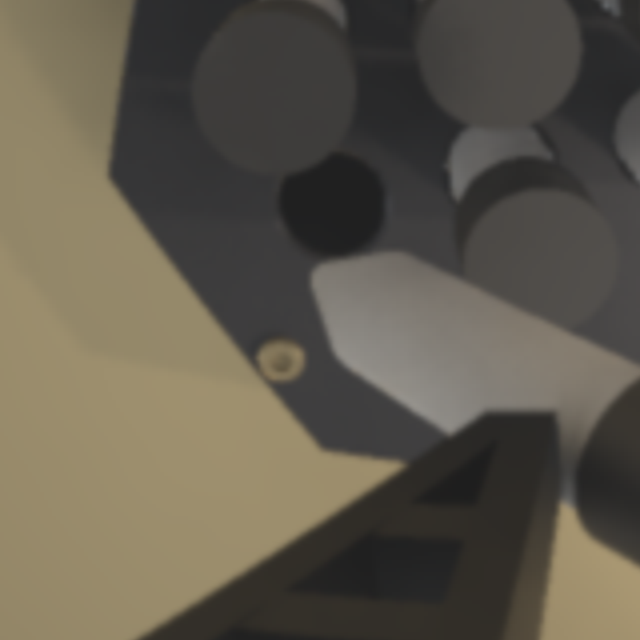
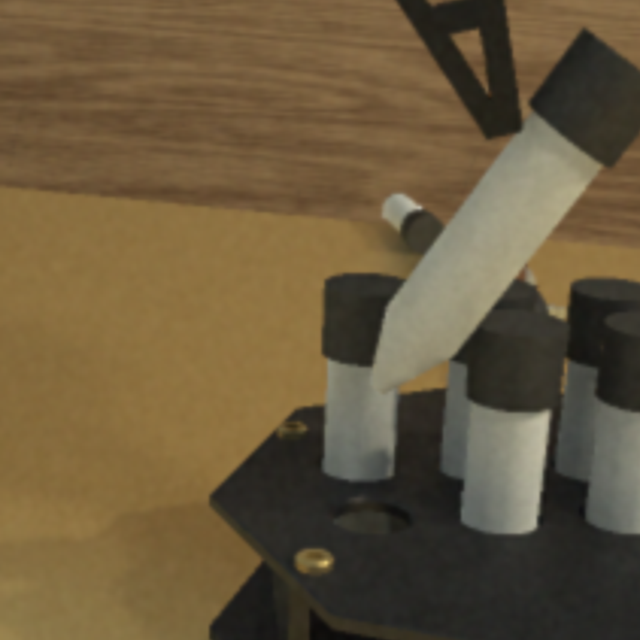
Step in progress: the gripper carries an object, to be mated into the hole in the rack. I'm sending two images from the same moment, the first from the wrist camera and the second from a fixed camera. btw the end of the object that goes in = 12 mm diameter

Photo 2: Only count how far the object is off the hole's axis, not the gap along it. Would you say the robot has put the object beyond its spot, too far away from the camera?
No
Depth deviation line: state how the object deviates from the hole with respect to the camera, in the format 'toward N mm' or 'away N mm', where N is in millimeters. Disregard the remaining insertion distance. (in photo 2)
toward 0.8 mm
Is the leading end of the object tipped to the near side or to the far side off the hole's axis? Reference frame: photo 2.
far side
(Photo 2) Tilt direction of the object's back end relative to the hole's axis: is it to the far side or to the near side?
near side
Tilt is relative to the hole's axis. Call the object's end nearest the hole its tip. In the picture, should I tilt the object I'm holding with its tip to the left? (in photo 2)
No
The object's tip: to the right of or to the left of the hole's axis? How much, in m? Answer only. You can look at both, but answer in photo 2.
0.0004 m left
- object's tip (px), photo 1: [324, 277]
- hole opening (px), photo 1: [331, 205]
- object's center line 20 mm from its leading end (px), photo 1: [443, 347]
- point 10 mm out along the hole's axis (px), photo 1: [329, 233]
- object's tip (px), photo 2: [377, 387]
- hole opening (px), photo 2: [372, 514]
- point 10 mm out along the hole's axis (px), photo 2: [376, 455]
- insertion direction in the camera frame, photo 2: [-0.04, 0.90, 0.44]
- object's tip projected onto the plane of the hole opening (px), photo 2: [369, 516]
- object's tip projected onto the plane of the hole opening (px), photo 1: [329, 212]
